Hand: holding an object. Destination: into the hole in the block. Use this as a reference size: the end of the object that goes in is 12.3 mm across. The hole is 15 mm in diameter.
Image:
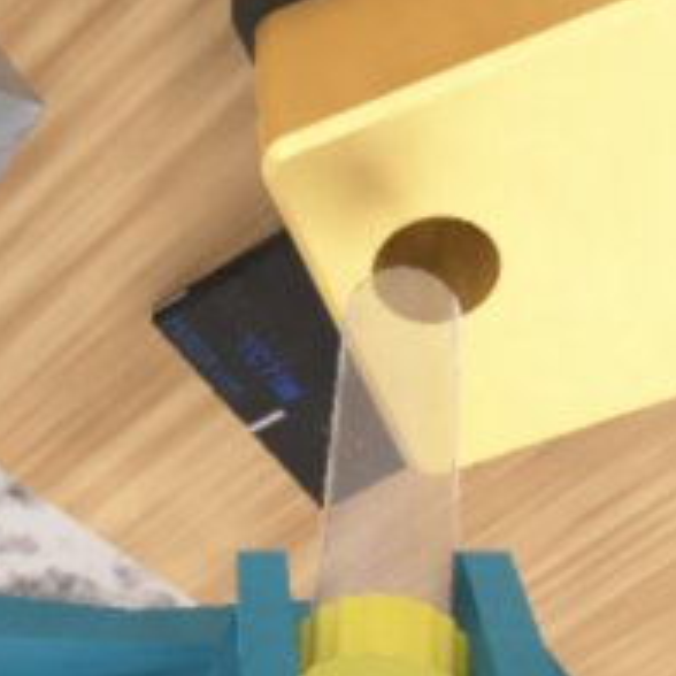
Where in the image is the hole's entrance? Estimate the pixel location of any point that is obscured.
[436, 271]
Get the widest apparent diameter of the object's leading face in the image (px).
104 px
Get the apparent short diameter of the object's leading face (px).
85 px
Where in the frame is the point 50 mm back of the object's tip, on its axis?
[381, 653]
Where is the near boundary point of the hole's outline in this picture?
[427, 217]
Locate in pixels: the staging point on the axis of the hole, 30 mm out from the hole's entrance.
[468, 439]
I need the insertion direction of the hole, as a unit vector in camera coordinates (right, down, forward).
[0.00, -0.66, 0.75]
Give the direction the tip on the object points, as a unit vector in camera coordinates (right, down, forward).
[0.13, -0.65, 0.75]
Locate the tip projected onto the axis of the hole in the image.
[449, 339]
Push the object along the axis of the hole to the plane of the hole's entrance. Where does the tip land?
[391, 243]
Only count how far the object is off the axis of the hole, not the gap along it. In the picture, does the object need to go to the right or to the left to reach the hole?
It needs to go to the right.
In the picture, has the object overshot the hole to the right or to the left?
It has overshot to the left.
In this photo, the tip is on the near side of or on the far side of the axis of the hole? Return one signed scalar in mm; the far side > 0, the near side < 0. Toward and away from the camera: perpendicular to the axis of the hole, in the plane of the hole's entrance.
-4.9
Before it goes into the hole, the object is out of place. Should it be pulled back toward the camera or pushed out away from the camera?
Pushed out
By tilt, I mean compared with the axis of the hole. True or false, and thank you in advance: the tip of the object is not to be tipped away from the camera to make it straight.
True
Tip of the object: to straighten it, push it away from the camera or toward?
Toward
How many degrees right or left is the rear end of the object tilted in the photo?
7° left.
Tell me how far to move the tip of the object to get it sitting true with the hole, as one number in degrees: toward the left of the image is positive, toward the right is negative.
7°
